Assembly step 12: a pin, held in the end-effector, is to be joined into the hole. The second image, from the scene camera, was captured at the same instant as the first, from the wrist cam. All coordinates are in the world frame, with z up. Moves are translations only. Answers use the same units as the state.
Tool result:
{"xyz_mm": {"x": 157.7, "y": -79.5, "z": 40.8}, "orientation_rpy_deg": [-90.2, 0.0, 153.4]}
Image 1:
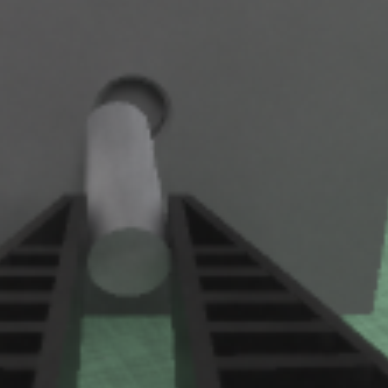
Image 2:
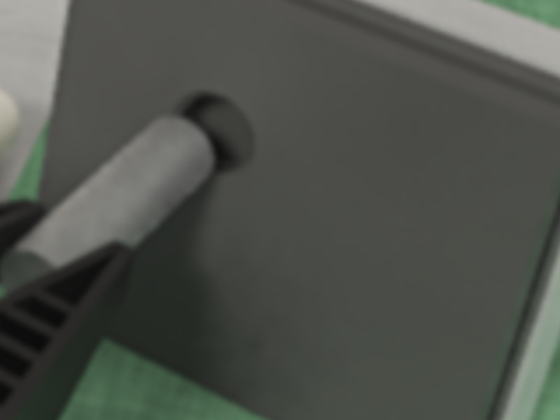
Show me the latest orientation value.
[-90.2, 0.0, 153.4]
